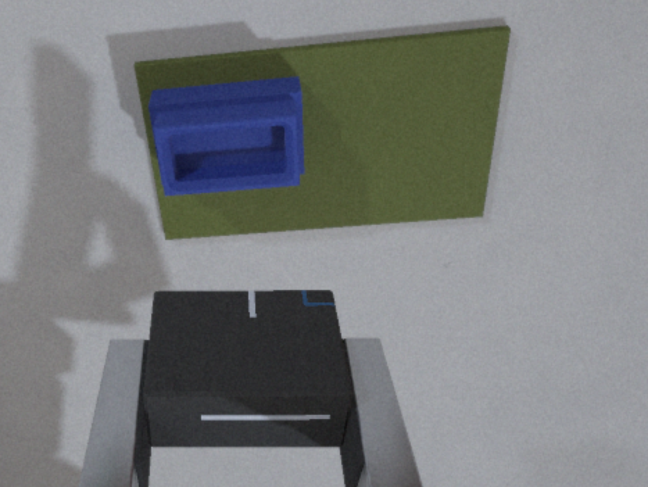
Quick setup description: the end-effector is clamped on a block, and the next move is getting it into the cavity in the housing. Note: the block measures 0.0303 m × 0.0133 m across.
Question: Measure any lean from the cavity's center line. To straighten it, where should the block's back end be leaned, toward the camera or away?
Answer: It should be leaned toward the camera.

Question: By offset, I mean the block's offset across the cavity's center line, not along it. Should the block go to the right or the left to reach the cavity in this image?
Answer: The left

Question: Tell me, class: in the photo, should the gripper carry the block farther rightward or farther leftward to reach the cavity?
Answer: It should carry it farther leftward.

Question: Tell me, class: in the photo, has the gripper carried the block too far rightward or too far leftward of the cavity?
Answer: It has carried it too far rightward.

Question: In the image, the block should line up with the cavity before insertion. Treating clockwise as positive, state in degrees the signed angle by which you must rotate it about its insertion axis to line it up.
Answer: -6°

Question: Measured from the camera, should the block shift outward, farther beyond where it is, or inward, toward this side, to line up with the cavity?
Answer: Outward
